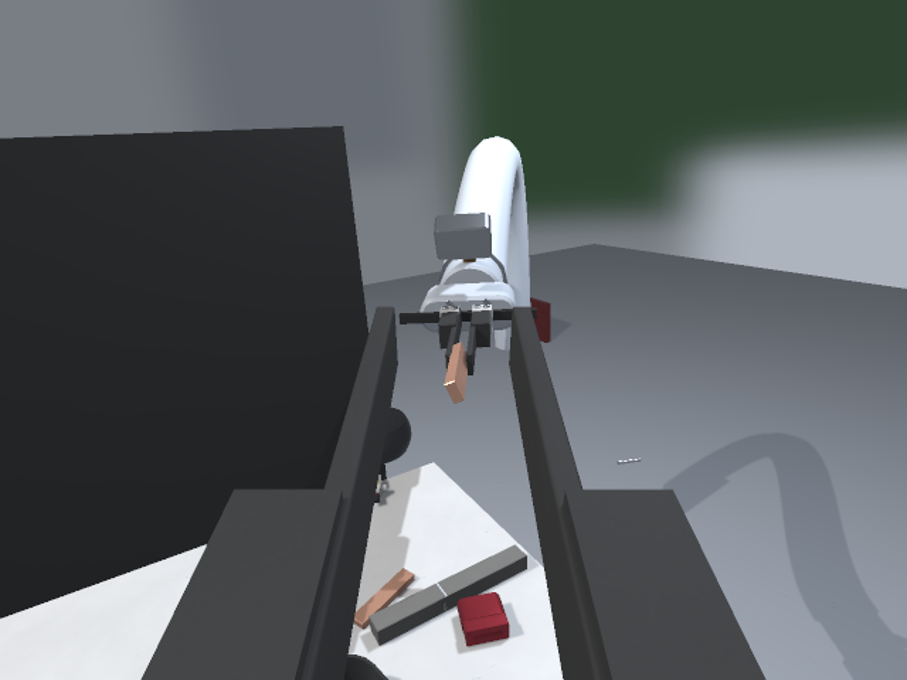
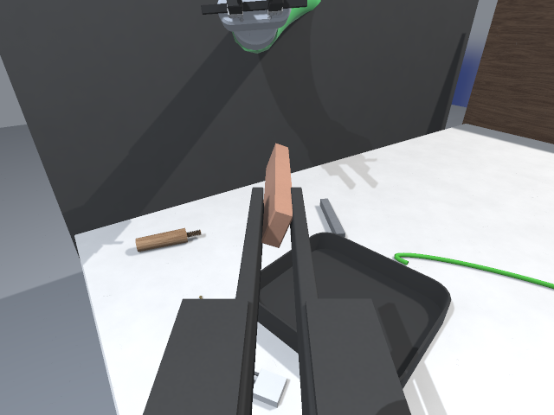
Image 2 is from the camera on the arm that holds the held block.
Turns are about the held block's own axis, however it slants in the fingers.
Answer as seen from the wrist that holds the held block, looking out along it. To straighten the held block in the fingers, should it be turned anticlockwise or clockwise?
anticlockwise

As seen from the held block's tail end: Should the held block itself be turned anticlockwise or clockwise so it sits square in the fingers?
anticlockwise
